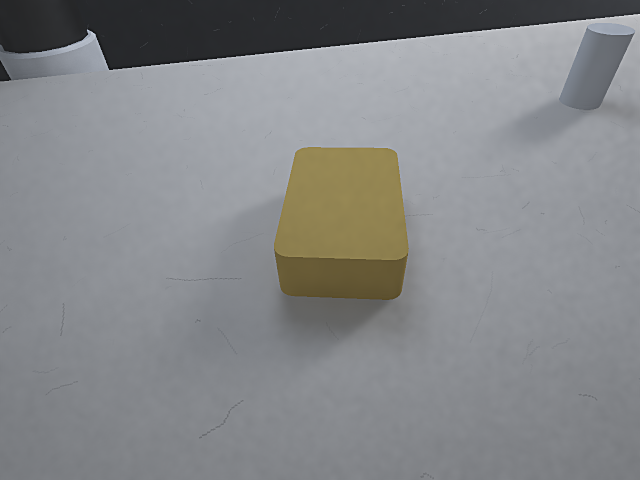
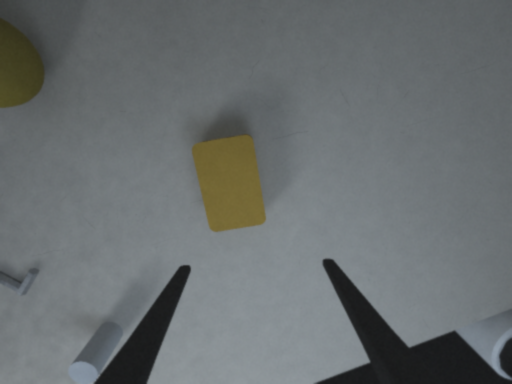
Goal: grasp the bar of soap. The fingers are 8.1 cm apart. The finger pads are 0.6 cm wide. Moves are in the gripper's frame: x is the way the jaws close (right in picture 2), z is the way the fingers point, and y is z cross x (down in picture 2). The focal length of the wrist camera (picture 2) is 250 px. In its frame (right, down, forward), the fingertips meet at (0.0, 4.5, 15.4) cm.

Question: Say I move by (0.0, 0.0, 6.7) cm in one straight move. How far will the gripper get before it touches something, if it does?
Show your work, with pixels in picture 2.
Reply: Path of the gripper's tip: (256, 265) to (255, 224)
Height above the table: 10.7 cm to 4.0 cm
Nothing is in the way.
Answer: All the way

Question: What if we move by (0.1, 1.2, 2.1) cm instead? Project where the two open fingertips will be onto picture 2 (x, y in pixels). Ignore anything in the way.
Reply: (201, 267) and (315, 262)

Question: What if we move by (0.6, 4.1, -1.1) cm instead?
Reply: (203, 337) and (334, 331)
